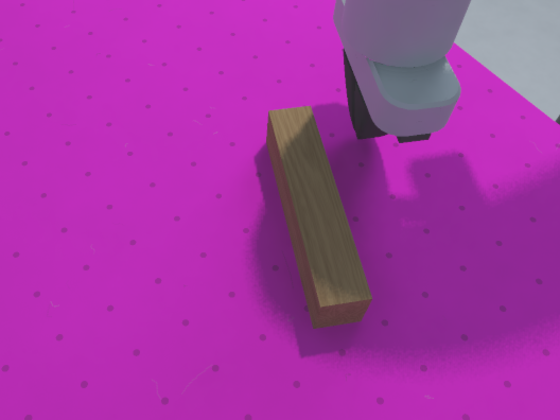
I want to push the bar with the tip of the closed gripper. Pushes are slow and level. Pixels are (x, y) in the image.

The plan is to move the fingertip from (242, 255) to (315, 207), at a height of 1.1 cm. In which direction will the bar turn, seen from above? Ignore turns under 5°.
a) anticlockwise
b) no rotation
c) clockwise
b
